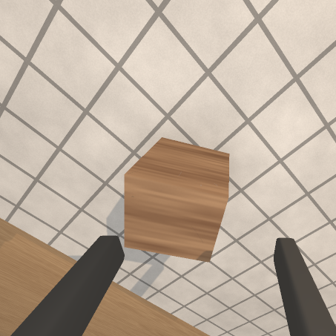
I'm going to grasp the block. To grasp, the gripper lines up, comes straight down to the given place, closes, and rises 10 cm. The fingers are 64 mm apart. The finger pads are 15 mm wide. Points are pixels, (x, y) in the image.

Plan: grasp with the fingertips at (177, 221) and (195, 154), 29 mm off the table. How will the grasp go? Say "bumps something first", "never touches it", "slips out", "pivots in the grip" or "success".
success
